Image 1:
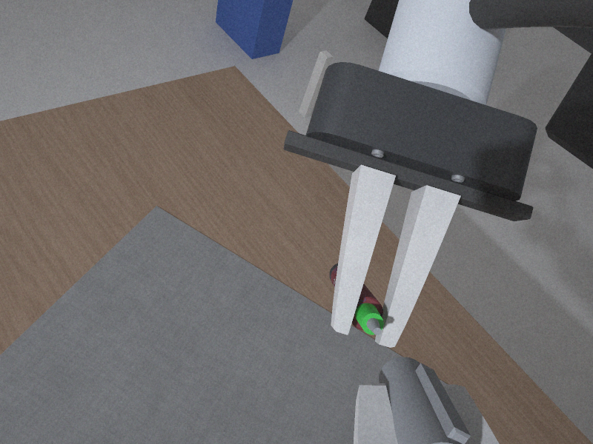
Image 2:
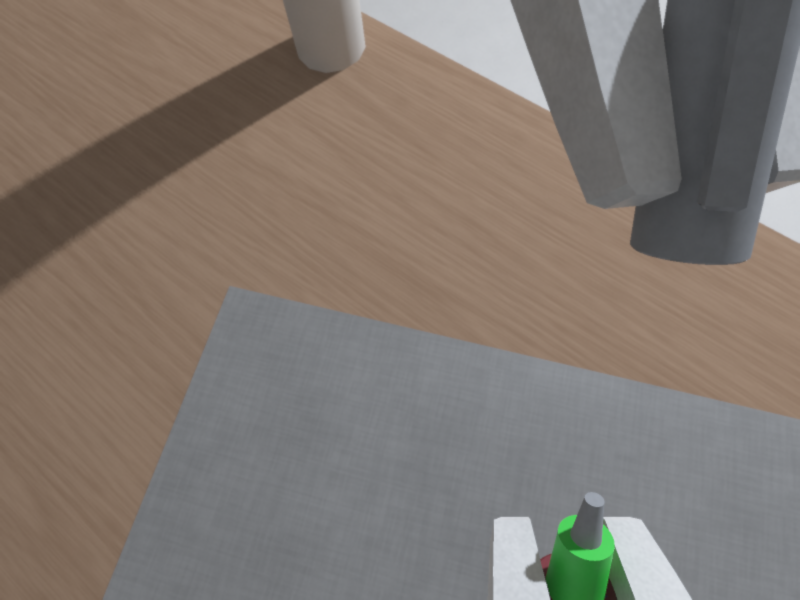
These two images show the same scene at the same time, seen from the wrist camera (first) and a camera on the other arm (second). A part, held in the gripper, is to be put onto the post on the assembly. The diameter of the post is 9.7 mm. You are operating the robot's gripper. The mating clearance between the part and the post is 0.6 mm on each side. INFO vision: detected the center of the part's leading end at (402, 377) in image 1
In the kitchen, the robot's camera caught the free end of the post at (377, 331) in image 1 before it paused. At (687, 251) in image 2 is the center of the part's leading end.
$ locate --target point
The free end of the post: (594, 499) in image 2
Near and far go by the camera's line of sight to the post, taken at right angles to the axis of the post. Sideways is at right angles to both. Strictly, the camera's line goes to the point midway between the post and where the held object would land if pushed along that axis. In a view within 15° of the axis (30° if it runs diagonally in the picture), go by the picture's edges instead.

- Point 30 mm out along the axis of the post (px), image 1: (400, 367)
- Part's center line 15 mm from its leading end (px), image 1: (417, 415)
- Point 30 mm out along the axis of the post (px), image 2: (633, 331)
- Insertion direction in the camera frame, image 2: [0.00, 0.90, 0.45]
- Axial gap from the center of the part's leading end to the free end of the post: 42 mm
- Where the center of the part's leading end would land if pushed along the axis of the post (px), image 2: (620, 507)
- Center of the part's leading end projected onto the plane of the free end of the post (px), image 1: (370, 325)

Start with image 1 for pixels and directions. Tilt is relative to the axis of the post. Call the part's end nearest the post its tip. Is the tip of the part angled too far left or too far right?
Too far right

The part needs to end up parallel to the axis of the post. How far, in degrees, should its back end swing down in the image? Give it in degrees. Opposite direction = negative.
-7

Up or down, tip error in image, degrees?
Up 7°

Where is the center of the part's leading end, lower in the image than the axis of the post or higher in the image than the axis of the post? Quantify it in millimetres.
Higher, 2 mm

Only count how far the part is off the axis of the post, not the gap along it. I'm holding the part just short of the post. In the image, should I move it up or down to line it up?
down
